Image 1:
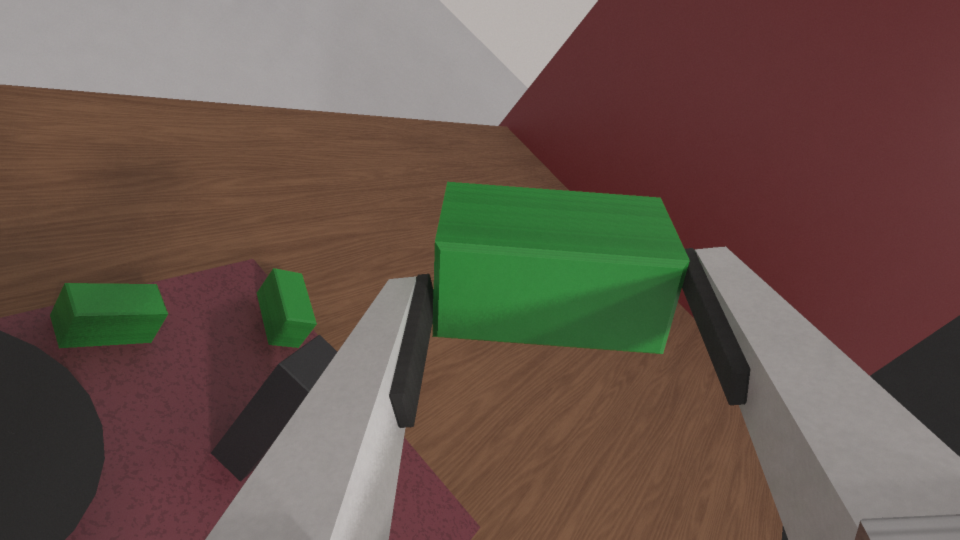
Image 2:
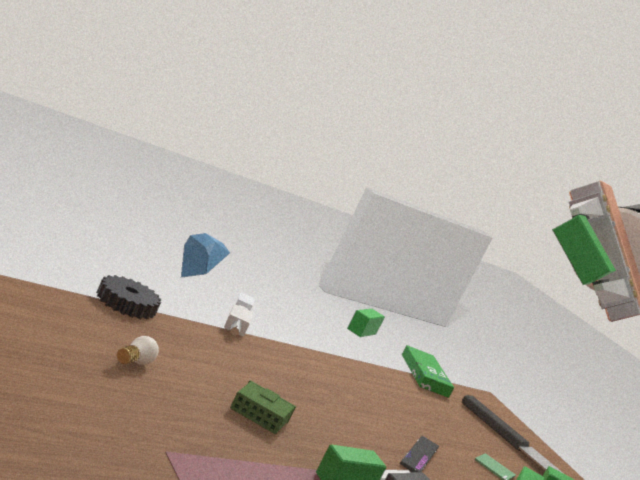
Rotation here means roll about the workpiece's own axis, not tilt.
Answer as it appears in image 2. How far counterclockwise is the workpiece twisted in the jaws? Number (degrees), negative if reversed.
12
